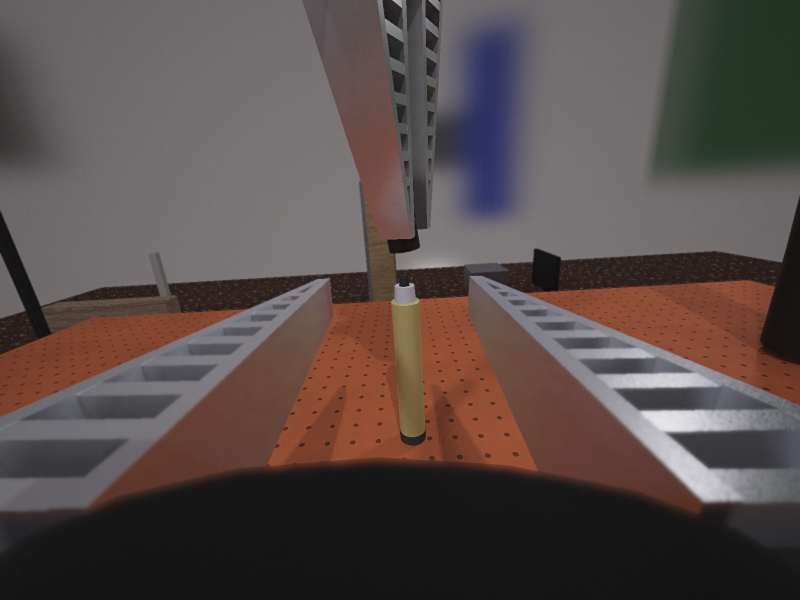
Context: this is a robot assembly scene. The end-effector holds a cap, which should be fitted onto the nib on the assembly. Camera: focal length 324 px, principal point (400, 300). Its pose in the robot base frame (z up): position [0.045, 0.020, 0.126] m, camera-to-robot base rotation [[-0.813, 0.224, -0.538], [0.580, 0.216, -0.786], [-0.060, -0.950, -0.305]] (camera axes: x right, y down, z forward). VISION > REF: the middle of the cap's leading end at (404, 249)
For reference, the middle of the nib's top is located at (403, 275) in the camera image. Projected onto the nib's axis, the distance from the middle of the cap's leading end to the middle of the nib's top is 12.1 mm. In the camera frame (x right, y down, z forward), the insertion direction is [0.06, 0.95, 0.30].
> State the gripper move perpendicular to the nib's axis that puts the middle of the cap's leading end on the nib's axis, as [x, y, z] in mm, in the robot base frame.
[1.5, 0.1, 0.0]
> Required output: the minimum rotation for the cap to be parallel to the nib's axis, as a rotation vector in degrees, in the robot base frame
[-3, -7, 0]
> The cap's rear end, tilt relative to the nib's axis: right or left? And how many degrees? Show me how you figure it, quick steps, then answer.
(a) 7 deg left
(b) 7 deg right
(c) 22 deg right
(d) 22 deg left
Lower end at (404, 249)
10 mm back along its center line: (401, 228)
If it were straight, that would be at (403, 228)
The difference has a component of 2.7 px left
At about 2.17 px/mm, that's 2.7 / 2.17 = 1.2 mm
Its rear end leans asin(1.2 / 10) = 7° that way, so its lower end points right
Answer: a
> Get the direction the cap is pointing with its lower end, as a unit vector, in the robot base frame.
[-0.11, 0.05, -0.99]
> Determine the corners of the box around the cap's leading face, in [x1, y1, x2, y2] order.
[389, 245, 420, 253]
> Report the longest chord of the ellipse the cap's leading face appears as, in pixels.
31 px
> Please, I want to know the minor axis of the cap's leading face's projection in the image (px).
6 px
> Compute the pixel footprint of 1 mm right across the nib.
2.1
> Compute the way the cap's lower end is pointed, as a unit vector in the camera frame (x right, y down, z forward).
[0.18, 0.93, 0.32]
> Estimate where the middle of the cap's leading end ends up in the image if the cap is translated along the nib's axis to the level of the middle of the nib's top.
(406, 274)
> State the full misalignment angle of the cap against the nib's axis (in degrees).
7 deg
